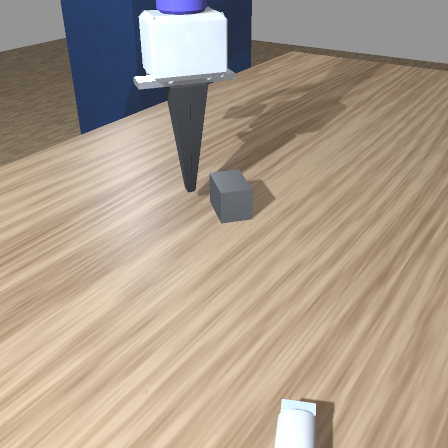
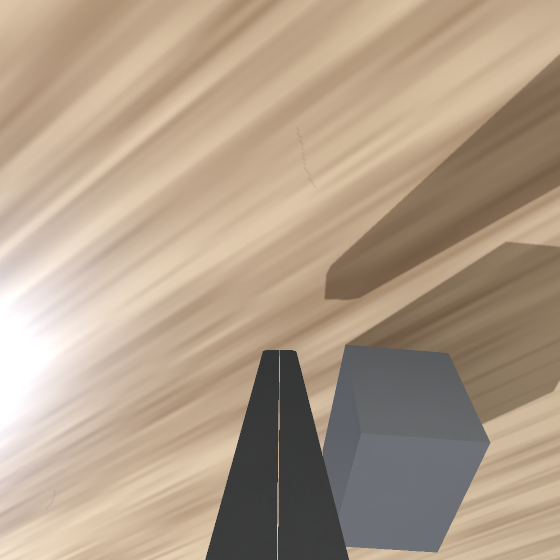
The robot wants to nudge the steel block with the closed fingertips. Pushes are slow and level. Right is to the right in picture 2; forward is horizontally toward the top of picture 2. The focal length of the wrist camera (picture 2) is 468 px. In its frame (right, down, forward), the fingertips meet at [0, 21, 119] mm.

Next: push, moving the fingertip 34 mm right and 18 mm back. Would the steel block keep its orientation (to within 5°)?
No.
